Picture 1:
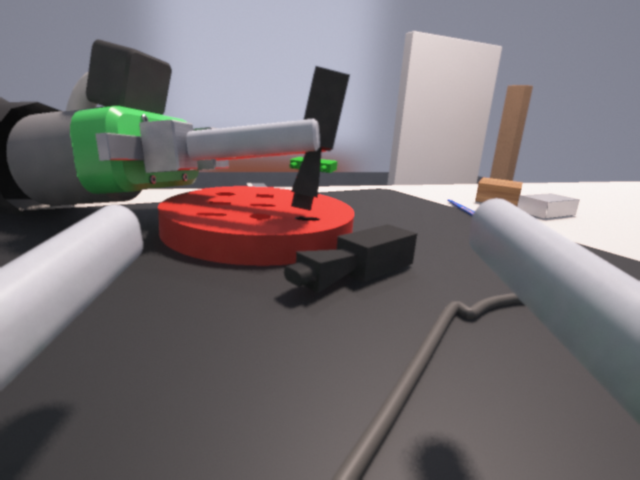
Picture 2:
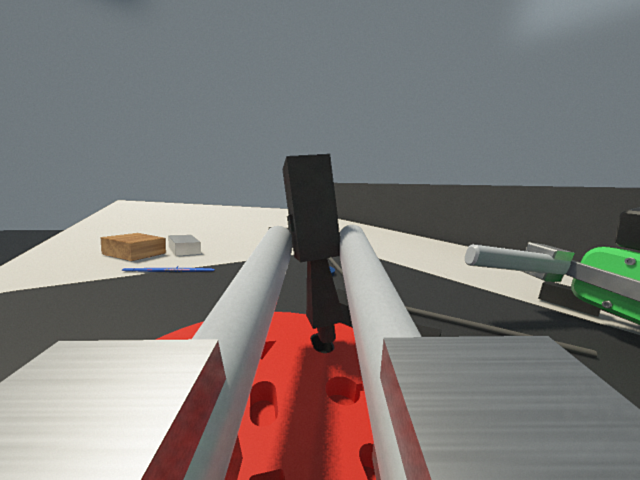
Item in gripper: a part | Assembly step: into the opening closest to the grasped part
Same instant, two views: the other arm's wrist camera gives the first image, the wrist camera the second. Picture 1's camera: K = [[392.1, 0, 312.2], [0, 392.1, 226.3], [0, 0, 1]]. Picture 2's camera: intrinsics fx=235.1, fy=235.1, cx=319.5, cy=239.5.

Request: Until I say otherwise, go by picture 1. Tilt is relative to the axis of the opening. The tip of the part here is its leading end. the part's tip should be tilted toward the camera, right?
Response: no

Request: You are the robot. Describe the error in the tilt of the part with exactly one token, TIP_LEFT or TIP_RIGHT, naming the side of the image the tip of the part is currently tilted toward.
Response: TIP_LEFT

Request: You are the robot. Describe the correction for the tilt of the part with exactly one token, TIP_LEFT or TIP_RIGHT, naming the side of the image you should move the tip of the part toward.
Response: TIP_RIGHT

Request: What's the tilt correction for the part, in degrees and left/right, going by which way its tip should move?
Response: 9° right

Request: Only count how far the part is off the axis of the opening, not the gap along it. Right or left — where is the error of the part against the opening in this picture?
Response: Left
